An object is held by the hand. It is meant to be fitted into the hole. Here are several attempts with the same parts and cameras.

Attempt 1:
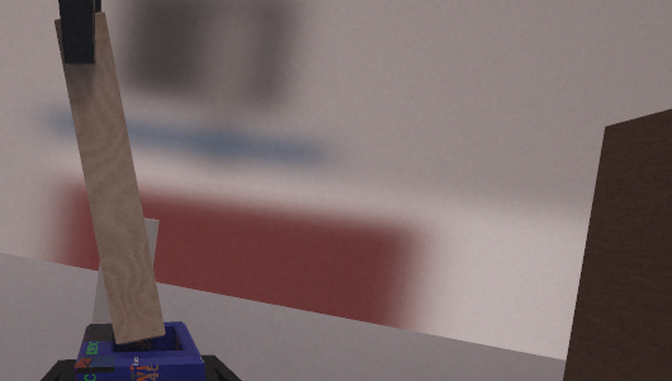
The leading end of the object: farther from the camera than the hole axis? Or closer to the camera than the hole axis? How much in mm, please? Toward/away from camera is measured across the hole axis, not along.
2.1 mm closer

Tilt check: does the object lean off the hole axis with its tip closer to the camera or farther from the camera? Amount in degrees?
0.0 degrees
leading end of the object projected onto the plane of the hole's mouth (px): (140, 338)
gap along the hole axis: 2.1 mm

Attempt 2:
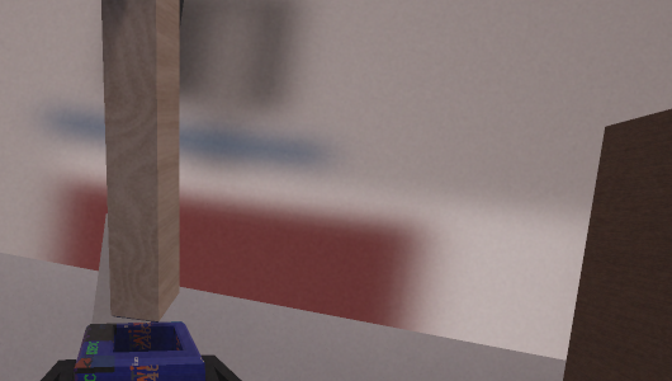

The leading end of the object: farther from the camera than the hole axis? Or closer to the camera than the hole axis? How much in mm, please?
3.7 mm closer

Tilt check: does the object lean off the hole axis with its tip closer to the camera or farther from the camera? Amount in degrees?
10.4 degrees farther
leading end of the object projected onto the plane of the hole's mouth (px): (147, 340)
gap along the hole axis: 9.3 mm

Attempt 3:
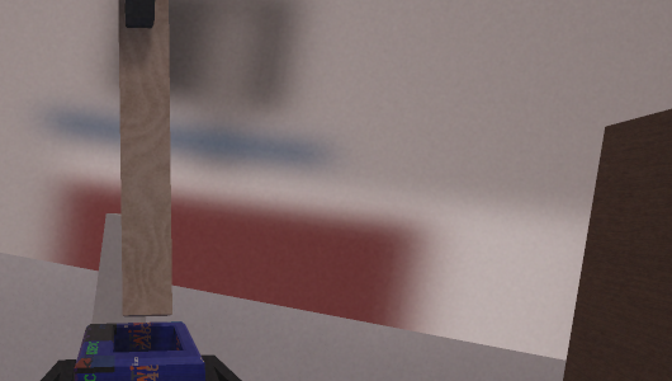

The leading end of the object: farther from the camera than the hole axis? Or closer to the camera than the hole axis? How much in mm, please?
0.0 mm

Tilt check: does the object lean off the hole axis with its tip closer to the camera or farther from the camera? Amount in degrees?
0.0 degrees
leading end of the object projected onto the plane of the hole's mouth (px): (146, 336)
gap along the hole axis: 7.7 mm

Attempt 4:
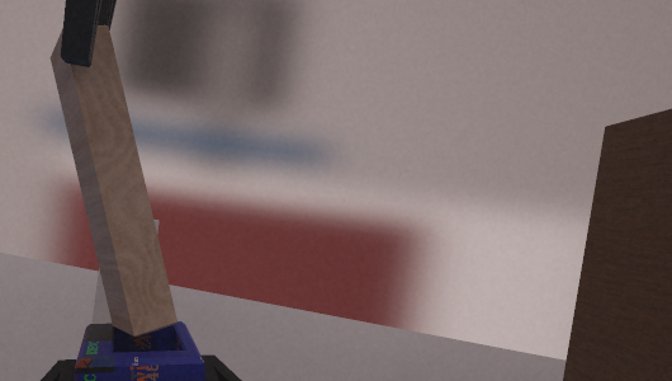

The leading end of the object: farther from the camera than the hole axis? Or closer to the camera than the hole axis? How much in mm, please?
2.9 mm farther

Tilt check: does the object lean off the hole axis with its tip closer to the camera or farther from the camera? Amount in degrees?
1.6 degrees closer
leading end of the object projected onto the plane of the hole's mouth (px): (144, 333)
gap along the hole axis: 2.2 mm
